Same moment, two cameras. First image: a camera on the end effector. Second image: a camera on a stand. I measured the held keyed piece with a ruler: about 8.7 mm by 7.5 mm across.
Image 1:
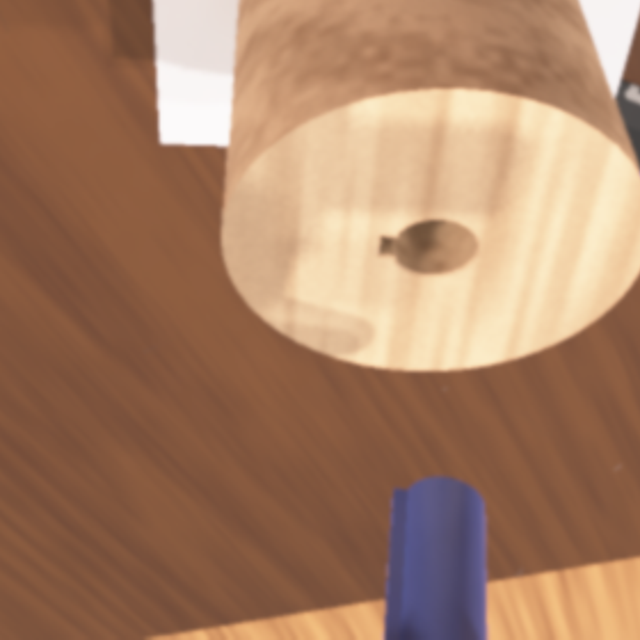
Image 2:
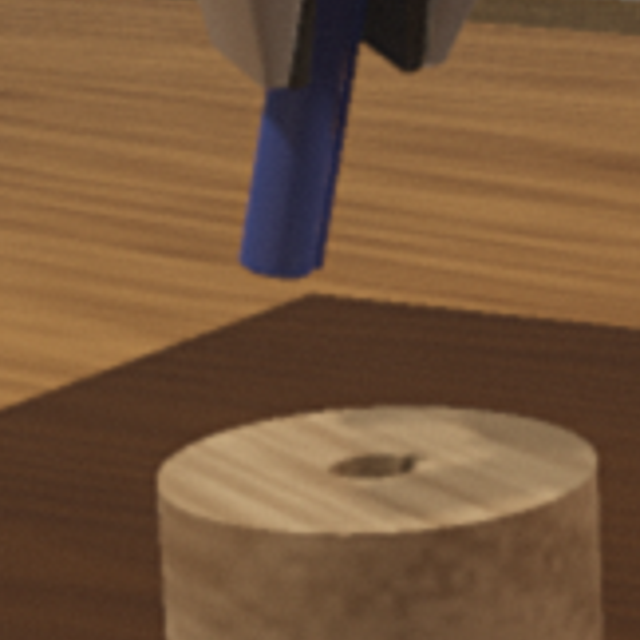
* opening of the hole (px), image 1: (434, 249)
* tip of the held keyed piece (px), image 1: (444, 500)
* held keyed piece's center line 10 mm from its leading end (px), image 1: (443, 602)
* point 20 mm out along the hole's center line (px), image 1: (459, 440)
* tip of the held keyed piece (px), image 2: (275, 268)
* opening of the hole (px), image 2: (372, 465)
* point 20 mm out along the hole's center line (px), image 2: (362, 263)
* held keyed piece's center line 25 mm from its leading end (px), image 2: (314, 26)
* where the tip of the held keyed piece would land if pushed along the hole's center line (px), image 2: (283, 432)
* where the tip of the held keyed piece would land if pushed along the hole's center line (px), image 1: (427, 345)

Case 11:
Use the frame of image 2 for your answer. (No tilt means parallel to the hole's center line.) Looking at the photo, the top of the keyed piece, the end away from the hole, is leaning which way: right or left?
right

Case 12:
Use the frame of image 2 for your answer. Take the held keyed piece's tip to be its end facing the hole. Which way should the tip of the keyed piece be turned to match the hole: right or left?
Right

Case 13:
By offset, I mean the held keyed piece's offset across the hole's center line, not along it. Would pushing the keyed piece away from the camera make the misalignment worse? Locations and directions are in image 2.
Yes

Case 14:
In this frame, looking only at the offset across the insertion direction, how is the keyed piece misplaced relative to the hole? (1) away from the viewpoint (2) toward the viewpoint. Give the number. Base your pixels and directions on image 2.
1

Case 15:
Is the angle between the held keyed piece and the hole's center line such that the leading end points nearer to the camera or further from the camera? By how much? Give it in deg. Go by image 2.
further, 4°

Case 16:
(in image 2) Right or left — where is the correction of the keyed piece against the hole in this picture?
Right

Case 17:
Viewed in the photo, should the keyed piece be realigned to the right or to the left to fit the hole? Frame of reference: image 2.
Right
